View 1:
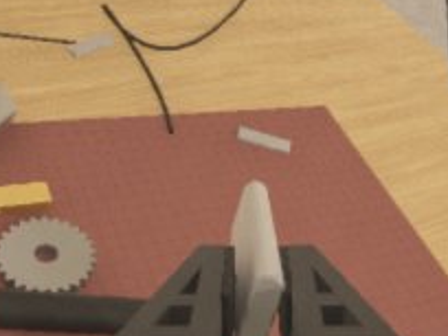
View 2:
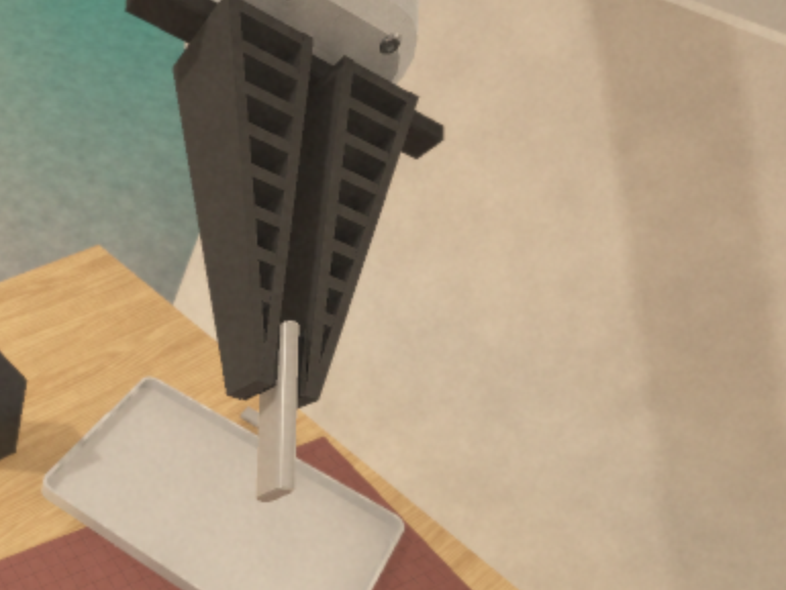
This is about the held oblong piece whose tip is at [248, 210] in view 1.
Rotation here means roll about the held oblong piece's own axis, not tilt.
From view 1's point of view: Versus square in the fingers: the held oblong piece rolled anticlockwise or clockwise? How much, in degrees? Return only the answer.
Clockwise, 17.0°
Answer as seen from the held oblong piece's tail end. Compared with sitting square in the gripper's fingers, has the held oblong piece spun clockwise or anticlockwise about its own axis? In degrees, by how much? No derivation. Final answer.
Clockwise, 17.0°
